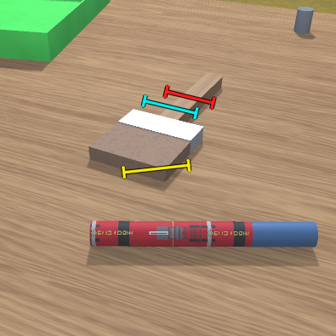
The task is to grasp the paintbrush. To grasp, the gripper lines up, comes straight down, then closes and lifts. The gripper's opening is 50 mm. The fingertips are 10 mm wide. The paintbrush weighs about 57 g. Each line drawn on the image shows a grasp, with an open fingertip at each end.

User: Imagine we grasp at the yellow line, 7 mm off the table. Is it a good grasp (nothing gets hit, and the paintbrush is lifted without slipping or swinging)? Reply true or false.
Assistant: false
